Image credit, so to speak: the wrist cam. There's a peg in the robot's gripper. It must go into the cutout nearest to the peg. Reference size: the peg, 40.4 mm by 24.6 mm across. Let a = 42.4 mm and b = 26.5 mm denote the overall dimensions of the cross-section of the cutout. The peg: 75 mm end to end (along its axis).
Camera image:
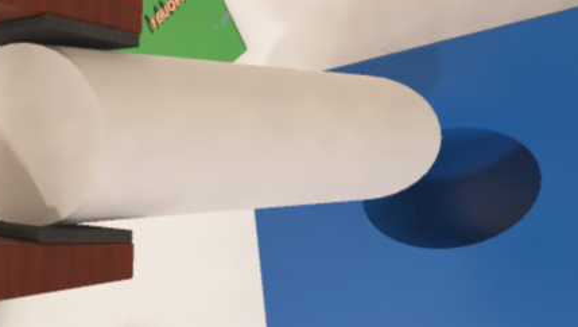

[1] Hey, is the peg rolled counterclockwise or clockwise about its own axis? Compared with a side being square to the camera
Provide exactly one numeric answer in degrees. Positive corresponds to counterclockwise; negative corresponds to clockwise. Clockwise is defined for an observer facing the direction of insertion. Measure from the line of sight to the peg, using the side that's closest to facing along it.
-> 0.2
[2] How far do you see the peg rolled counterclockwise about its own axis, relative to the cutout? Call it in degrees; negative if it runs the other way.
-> -9.7
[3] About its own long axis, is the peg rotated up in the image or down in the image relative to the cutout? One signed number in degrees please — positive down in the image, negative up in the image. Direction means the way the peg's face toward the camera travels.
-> 9.7
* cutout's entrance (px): [445, 189]
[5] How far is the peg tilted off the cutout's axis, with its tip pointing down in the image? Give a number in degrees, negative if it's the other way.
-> -3.5
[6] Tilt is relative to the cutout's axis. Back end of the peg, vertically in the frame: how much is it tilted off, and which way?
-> 3.5°, down
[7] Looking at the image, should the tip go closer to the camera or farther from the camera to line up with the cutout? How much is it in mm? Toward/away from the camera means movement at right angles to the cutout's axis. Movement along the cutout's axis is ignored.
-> closer, 10.0 mm
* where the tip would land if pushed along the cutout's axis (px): [408, 144]
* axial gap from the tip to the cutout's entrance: 25.4 mm
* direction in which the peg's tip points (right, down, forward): [0.68, -0.13, 0.72]
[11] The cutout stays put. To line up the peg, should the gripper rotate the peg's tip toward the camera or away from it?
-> Rotate the tip 8.2° away from the camera.
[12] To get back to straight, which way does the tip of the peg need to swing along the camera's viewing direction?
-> Away from the camera
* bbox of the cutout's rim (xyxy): [362, 127, 540, 248]
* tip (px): [354, 138]
